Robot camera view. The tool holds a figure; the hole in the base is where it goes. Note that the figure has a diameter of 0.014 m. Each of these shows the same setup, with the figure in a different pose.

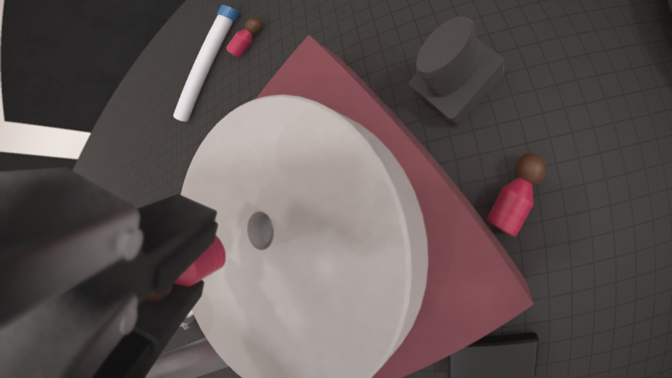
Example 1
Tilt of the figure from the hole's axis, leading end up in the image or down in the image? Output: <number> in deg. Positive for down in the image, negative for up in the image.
-14
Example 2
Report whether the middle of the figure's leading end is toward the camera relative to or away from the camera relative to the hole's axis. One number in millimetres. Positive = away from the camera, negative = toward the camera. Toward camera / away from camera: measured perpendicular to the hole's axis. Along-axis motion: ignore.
3.7
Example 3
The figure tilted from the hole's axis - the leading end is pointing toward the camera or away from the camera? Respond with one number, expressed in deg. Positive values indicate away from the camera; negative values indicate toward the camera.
10
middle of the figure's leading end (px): (211,249)
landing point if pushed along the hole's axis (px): (254,244)
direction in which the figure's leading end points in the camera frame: [0.34, -0.16, 0.93]

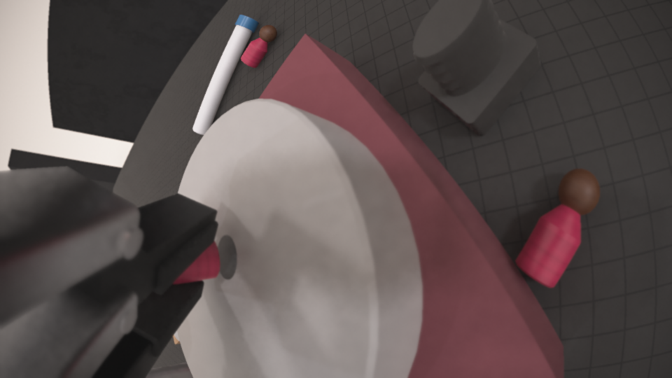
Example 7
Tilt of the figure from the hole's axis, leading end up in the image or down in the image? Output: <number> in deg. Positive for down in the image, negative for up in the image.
-7
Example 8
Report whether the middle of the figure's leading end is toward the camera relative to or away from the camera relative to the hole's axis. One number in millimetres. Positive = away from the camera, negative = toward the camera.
2.8
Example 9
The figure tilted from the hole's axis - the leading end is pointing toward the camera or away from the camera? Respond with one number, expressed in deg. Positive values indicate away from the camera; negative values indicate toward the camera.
-4
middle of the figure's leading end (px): (212,256)
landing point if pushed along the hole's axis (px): (222,256)
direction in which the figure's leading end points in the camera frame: [0.70, -0.01, 0.71]

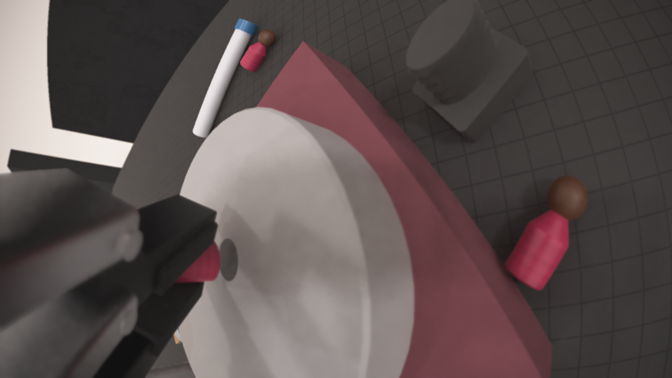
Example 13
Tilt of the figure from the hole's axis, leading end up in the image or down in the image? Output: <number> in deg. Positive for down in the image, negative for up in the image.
0
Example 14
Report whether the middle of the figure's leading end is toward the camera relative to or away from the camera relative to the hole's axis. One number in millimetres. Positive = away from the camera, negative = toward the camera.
0.0
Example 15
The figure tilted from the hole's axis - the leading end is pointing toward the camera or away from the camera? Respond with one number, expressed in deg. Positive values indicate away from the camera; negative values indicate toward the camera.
0
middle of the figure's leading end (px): (211,259)
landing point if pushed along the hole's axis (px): (227,259)
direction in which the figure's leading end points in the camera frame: [0.66, 0.12, 0.74]

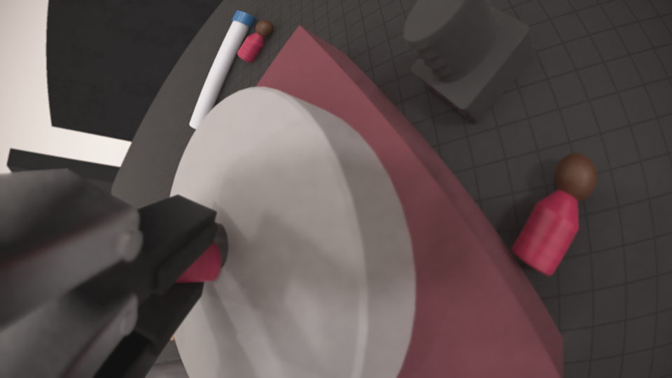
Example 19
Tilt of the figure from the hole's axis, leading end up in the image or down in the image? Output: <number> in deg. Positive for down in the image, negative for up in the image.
0
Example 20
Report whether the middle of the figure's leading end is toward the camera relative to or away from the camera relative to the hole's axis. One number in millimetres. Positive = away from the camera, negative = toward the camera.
3.5
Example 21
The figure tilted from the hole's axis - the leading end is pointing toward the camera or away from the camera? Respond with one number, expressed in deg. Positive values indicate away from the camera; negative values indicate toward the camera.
3
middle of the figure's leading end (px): (211,260)
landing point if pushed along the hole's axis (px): (213,260)
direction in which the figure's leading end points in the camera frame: [0.62, 0.14, 0.77]

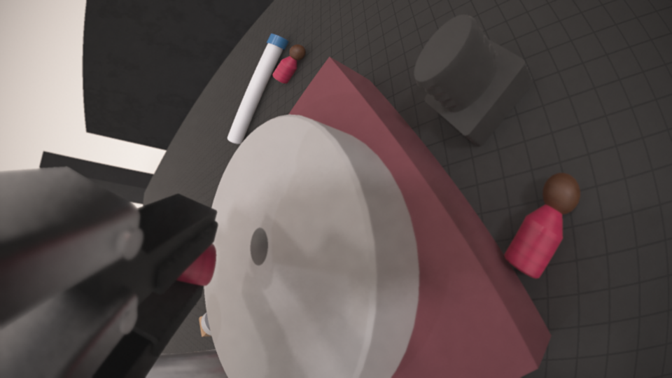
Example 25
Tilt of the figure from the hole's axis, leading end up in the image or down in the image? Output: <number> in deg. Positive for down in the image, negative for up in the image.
9
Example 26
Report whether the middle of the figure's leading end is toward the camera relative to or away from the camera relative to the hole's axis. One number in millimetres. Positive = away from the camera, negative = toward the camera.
-8.1
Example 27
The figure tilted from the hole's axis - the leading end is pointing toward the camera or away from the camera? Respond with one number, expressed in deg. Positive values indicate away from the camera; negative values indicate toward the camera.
-2
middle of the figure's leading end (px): (209,265)
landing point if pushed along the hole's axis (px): (268,267)
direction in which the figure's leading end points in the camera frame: [0.75, 0.30, 0.59]

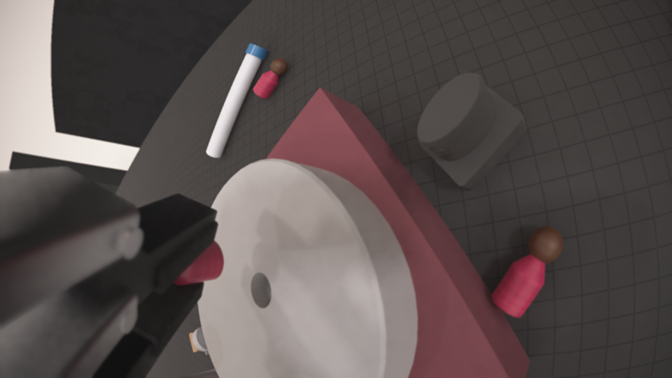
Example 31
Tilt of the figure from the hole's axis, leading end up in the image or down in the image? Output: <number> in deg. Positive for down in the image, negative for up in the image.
-5
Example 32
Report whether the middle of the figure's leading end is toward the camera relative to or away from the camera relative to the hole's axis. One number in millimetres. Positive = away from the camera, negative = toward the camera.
-6.6
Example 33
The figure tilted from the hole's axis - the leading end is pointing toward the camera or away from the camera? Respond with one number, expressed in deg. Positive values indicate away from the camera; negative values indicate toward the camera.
18
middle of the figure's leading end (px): (210,259)
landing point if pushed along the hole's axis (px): (266,258)
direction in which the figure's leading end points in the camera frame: [0.39, 0.11, 0.91]
